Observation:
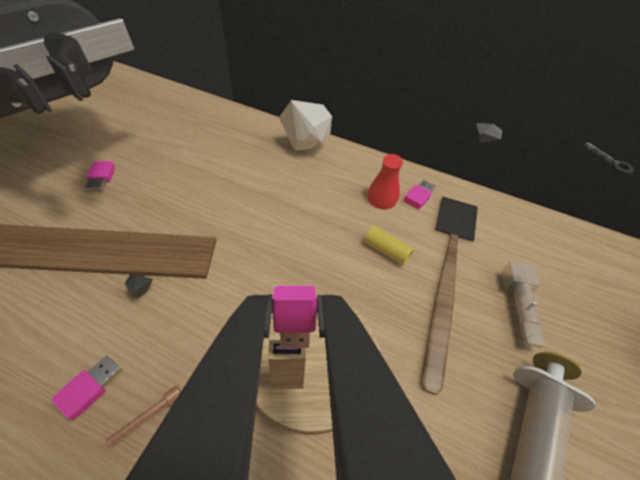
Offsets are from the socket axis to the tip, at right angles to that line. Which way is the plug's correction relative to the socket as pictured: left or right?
Left
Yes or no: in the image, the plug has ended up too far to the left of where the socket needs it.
No
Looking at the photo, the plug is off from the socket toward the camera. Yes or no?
Yes
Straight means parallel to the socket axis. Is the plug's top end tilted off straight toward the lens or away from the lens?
Away from the lens, 14 degrees.
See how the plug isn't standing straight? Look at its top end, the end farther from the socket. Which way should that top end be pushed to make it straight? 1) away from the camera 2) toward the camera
2
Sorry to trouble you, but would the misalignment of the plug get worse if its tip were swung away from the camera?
No
